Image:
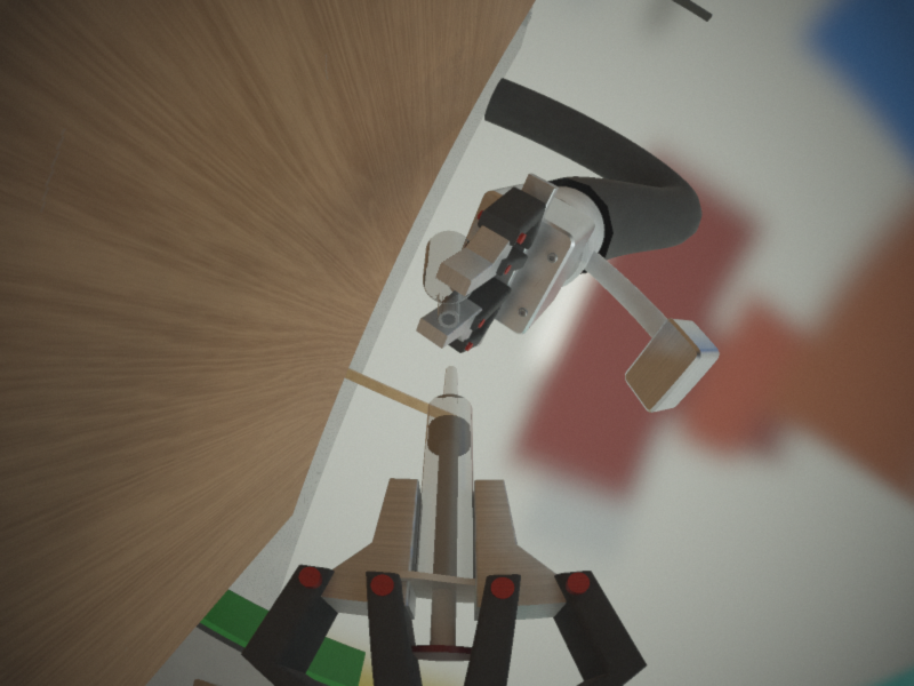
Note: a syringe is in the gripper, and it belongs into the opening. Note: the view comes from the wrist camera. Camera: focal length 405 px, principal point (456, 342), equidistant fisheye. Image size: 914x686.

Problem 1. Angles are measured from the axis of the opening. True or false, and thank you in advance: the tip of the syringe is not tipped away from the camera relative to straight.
False
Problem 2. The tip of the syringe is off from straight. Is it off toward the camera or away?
away
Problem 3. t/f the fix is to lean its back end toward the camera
false
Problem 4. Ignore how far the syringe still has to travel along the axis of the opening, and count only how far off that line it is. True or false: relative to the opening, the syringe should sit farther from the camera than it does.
False
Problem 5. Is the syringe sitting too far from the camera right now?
Yes
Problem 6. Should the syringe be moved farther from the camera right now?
No
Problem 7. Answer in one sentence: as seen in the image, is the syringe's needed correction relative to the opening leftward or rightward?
Its needed correction is leftward.
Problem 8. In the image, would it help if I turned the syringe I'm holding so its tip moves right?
No
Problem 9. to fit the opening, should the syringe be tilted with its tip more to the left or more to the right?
left
